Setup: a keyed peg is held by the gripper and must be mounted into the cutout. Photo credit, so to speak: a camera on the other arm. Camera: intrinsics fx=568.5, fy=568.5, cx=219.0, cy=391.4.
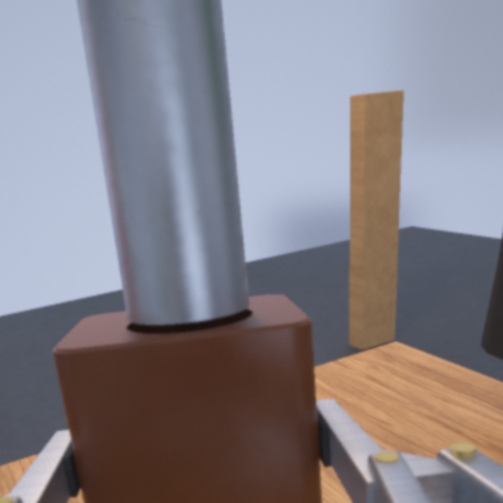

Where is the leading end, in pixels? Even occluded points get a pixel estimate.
(188, 310)
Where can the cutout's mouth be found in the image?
(189, 318)
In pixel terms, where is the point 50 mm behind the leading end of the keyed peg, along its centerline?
(161, 97)
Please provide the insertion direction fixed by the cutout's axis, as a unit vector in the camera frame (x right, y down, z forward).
[0.11, 0.95, 0.31]
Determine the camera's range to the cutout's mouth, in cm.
14.9 cm
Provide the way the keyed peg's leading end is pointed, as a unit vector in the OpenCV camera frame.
[0.11, 0.95, 0.31]
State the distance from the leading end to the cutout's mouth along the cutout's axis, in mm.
2.1 mm
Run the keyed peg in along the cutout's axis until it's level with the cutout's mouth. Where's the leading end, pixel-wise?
(189, 318)
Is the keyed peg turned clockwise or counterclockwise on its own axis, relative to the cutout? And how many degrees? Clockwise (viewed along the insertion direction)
0°
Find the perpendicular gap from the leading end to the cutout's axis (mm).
0.0 mm
